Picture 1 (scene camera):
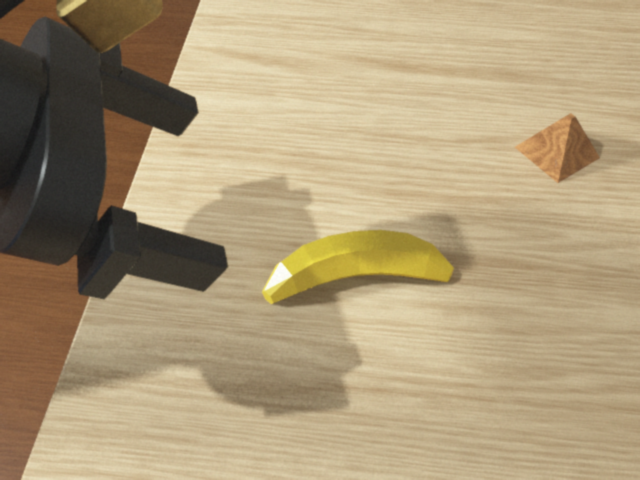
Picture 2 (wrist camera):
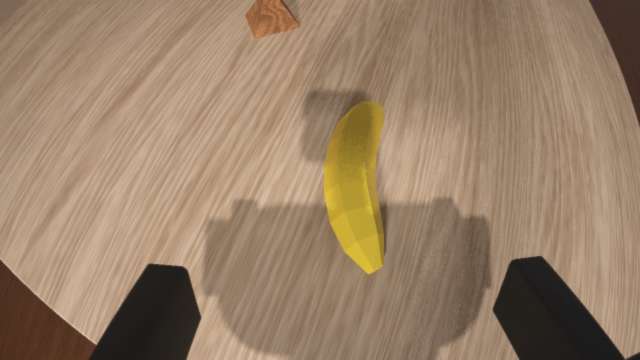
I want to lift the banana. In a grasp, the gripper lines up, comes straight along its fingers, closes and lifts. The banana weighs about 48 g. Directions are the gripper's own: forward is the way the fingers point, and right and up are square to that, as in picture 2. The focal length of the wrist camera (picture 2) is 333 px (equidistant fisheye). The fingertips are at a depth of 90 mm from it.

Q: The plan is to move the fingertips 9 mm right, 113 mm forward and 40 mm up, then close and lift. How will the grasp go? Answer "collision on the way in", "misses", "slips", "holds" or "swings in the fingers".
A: misses
